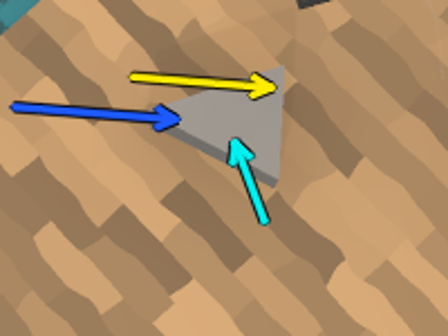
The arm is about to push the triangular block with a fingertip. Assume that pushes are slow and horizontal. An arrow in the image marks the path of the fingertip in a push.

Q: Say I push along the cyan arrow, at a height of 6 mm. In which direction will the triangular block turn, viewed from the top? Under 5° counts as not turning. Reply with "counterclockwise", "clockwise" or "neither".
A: counterclockwise
